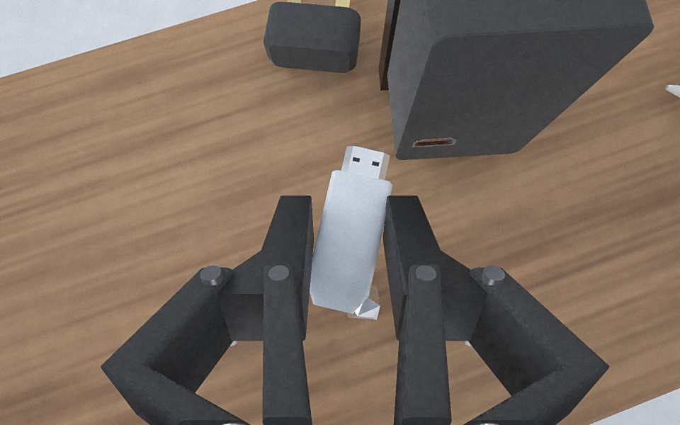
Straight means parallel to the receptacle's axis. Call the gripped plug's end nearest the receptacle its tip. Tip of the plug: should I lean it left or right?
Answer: Left.
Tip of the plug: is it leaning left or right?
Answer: Right.
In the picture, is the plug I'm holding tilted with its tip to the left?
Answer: No
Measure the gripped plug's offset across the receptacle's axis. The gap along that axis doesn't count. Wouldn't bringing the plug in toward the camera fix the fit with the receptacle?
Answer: No
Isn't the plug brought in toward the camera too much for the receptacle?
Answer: Yes
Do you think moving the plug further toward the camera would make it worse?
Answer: Yes
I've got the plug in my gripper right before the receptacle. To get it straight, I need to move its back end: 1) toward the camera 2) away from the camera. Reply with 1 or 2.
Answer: 1
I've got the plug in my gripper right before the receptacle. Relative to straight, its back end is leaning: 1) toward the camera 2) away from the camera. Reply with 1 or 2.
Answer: 2
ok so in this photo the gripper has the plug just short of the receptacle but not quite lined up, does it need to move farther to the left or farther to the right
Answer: farther to the right
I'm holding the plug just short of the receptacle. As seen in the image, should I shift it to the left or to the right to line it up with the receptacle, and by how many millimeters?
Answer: To the right, 22.5 mm
